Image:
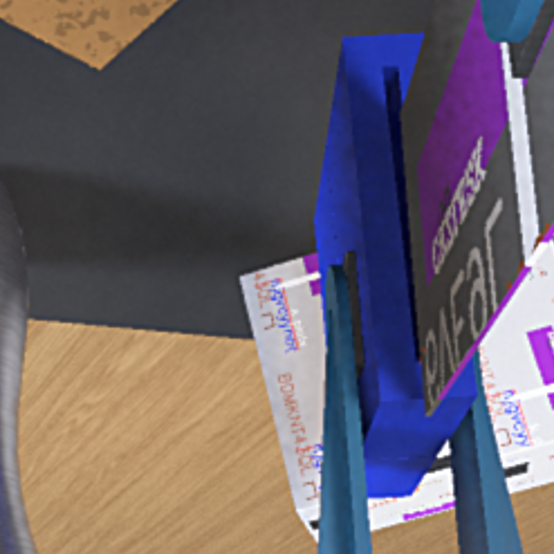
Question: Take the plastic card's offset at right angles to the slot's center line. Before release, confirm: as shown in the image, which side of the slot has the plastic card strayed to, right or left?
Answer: Right

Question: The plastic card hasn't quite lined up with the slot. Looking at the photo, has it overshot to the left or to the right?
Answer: It has overshot to the right.

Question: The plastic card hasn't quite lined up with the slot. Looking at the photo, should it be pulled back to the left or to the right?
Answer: It should be pulled back to the left.

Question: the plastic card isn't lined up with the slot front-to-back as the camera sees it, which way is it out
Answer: forward, toward the camera

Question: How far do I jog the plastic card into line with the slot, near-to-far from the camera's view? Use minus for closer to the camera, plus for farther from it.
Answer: +10.3 mm
